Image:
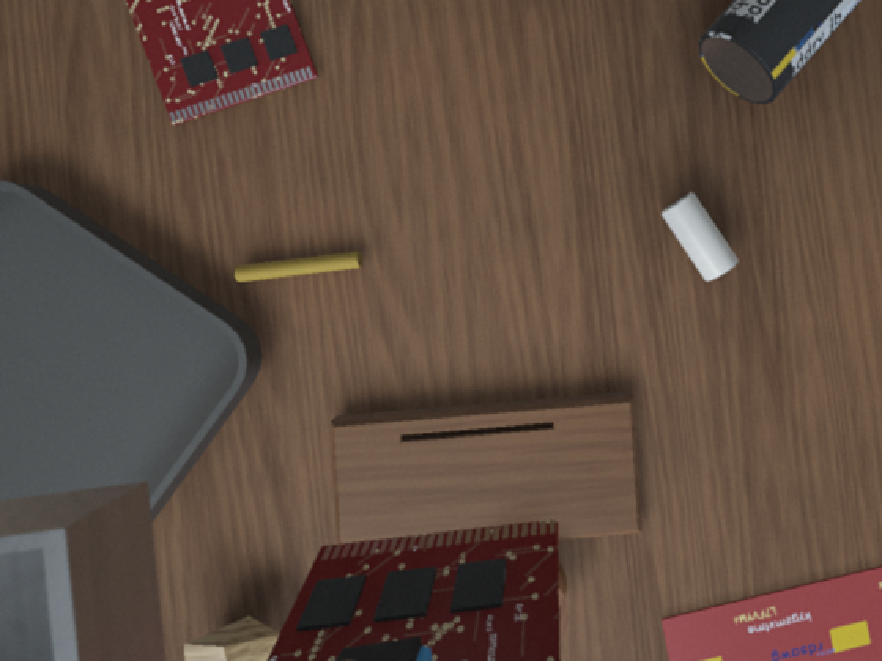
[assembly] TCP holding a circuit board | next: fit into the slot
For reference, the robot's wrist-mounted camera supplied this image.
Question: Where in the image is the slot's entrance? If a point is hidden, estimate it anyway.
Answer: (478, 431)

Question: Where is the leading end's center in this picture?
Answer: (440, 534)

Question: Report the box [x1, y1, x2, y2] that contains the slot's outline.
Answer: [401, 422, 552, 441]

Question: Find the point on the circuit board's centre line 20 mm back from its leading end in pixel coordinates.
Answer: (420, 620)

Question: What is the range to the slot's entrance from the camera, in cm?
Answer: 20.8 cm

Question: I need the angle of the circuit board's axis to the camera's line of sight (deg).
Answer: 45 degrees

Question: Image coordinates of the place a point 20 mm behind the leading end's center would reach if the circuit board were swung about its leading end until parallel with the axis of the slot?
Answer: (421, 588)

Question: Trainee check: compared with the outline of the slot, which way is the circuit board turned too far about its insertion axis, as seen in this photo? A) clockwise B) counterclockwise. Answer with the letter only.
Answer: B

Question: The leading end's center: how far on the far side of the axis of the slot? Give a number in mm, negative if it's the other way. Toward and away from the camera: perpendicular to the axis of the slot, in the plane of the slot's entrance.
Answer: 0.0

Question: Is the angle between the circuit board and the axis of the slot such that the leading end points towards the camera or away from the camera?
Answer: towards

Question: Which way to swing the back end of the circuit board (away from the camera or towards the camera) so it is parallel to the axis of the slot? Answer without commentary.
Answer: towards
